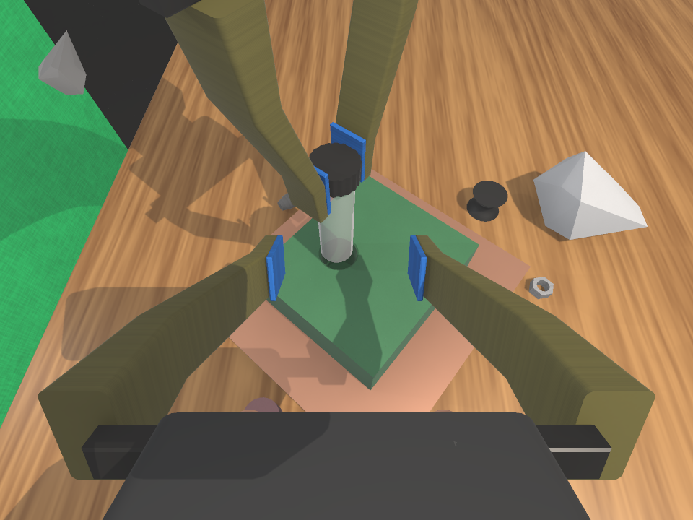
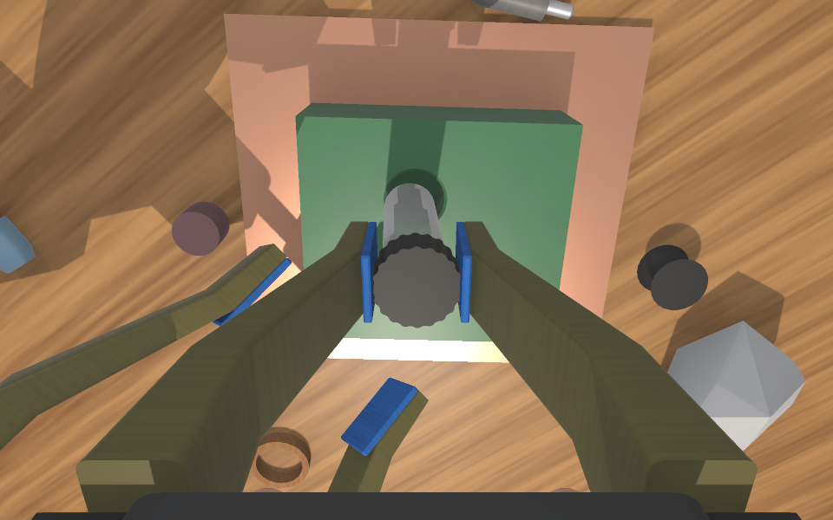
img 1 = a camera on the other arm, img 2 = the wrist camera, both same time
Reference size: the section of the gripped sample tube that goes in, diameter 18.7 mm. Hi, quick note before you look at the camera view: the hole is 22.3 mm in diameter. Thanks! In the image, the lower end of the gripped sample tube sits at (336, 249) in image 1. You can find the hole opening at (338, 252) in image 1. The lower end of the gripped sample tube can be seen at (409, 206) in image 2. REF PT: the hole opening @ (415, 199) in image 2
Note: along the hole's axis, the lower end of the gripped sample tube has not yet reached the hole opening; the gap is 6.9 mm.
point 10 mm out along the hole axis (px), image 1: (338, 243)
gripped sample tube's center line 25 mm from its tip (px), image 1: (336, 224)
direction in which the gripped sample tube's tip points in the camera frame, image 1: [-0.01, 0.52, 0.85]
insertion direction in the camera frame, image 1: [0.01, 0.50, 0.87]
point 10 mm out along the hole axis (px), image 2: (415, 207)
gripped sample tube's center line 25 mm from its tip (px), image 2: (411, 229)
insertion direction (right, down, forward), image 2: [0.00, -0.40, 0.92]
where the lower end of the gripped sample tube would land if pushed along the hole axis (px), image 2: (409, 201)
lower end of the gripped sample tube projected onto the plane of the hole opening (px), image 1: (337, 255)

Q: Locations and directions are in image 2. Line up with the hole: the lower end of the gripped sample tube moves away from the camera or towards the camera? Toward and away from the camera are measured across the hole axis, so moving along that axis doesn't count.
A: towards

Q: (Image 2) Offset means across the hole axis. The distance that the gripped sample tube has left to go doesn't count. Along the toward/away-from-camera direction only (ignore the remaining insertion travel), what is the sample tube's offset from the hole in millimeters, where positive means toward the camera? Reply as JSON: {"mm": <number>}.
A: {"mm": -0.7}

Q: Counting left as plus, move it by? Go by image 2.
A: -2.2 mm

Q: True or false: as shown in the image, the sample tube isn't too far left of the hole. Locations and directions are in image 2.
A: False

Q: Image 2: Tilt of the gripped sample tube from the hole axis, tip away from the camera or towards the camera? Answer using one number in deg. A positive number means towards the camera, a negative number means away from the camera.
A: 0
